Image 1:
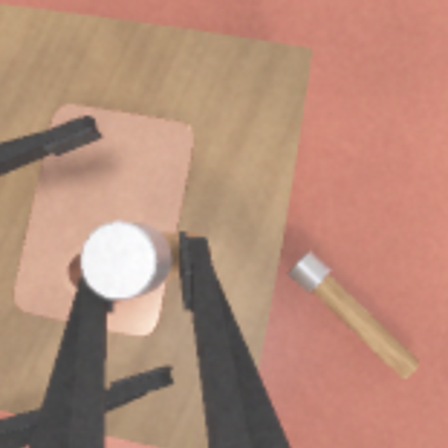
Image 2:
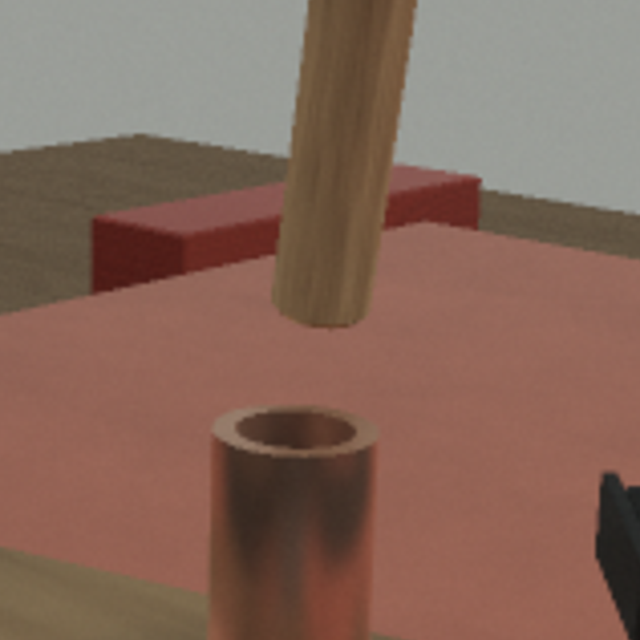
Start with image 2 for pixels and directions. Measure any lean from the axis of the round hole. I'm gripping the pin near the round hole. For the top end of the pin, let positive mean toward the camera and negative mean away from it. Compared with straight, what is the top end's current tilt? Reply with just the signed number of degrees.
9.4
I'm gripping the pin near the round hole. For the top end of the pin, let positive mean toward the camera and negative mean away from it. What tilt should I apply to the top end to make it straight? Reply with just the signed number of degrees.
-9.4
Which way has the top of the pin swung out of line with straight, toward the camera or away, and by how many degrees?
Toward the camera, 9.4°
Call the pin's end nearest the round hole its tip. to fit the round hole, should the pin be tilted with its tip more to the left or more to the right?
right
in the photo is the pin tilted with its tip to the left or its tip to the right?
left
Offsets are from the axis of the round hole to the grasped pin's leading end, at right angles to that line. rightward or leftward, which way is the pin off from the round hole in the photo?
rightward
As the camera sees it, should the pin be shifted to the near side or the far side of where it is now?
the near side
